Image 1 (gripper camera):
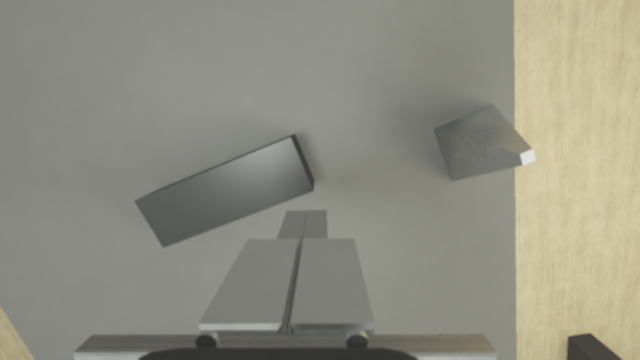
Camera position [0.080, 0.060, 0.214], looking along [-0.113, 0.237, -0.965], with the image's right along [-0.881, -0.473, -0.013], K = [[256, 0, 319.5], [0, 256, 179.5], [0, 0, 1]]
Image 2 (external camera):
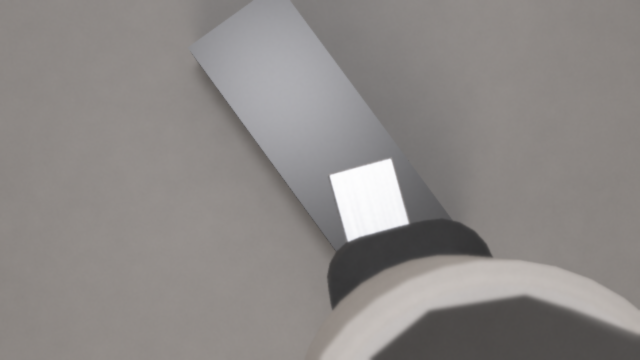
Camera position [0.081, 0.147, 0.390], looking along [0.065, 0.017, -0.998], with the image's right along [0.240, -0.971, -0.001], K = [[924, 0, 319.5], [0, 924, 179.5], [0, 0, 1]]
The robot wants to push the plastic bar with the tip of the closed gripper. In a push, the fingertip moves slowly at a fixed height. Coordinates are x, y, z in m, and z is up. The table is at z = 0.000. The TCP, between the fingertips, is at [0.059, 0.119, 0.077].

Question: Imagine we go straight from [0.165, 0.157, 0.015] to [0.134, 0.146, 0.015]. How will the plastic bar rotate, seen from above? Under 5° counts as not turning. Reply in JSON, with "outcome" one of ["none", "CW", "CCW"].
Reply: {"outcome": "none"}
